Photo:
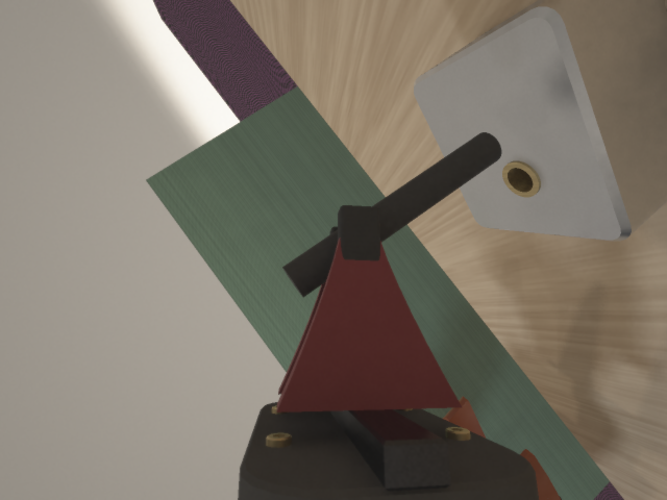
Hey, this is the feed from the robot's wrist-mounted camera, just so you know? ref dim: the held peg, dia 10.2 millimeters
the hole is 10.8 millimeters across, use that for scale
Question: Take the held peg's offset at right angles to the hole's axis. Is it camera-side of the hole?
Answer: Yes.

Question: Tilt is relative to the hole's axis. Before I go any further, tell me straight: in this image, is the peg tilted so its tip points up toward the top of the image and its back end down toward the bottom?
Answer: No

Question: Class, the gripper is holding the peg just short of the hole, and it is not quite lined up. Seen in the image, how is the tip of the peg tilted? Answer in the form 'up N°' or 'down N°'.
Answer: down 2.1°

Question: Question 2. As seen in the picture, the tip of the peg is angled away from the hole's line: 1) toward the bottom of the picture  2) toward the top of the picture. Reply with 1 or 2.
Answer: 1

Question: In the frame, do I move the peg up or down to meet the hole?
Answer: down
